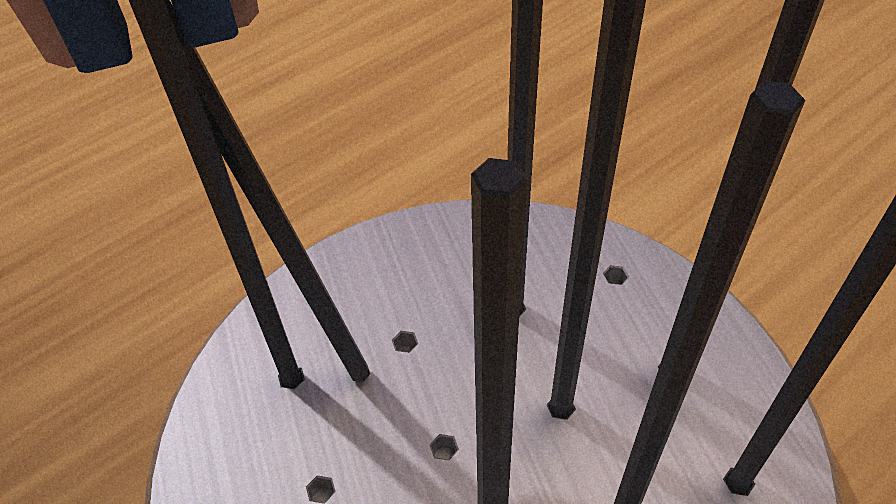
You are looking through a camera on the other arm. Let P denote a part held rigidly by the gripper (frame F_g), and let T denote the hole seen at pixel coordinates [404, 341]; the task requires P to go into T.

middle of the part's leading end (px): [360, 374]
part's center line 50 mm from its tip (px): [224, 130]
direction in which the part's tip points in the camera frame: [0.22, 0.65, 0.73]
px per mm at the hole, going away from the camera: 5.3
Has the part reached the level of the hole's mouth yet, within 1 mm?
yes
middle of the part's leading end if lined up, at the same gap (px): [404, 339]
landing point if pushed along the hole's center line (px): [361, 376]
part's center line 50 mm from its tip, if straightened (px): [304, 141]
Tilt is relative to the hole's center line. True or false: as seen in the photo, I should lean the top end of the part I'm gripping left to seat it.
False
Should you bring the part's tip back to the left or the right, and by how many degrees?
The left, 9.8°
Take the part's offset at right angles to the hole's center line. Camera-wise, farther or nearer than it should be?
Nearer
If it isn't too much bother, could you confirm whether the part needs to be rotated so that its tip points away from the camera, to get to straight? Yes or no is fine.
Yes
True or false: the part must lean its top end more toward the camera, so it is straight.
True
